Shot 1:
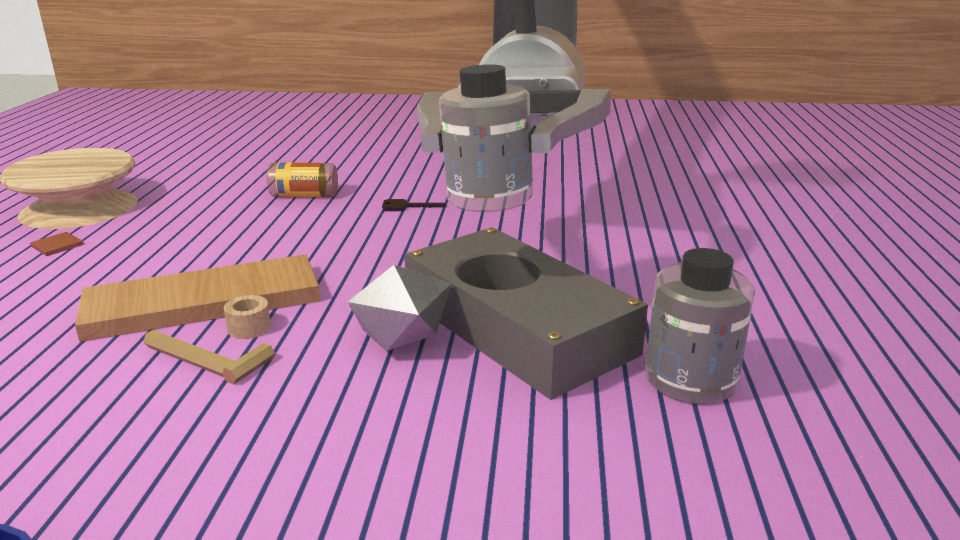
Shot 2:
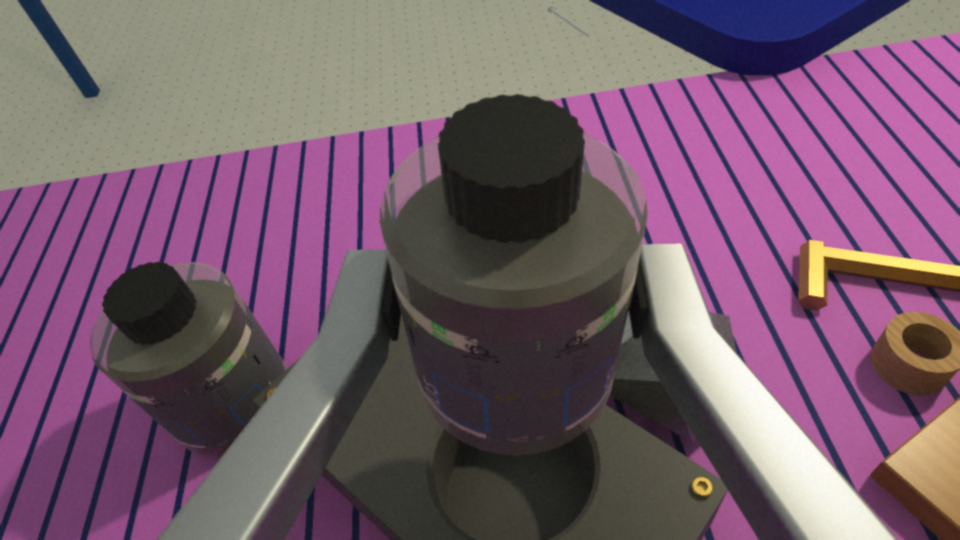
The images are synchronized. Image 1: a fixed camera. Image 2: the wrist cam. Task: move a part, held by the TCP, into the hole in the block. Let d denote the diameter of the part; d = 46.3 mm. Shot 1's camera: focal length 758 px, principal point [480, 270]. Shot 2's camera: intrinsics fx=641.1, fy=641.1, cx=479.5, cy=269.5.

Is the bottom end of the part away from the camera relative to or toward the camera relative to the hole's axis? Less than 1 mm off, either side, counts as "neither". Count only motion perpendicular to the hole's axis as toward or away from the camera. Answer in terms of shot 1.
Toward

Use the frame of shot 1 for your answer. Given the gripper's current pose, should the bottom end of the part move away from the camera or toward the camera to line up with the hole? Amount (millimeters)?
Away, 3.4 mm
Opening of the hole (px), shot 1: [498, 269]
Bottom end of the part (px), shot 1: [490, 198]
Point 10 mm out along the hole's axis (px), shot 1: [498, 253]
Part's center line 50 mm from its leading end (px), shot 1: [484, 106]
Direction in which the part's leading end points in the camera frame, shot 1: [0.06, 0.90, 0.43]
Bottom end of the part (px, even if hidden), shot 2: [514, 367]
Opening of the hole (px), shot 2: [512, 460]
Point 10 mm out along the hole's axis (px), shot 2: [509, 446]
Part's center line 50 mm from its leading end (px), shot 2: [512, 221]
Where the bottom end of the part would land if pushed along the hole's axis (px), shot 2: [525, 446]
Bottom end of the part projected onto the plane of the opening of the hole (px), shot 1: [490, 272]

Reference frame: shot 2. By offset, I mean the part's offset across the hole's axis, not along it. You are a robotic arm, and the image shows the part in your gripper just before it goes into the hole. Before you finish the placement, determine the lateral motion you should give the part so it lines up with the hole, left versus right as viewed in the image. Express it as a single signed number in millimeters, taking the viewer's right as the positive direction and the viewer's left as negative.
-4.7 mm

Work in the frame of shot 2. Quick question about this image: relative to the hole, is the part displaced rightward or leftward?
It's displaced rightward.
